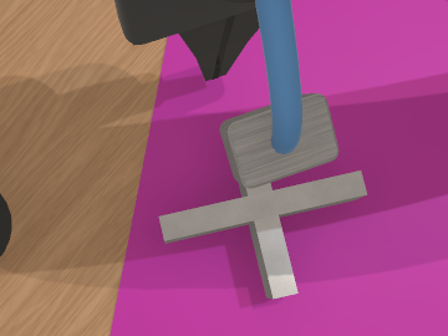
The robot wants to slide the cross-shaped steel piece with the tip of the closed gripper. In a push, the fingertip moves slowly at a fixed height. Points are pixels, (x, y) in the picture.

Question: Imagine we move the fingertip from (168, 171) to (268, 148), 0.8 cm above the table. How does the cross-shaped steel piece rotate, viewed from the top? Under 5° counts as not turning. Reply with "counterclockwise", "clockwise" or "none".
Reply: clockwise
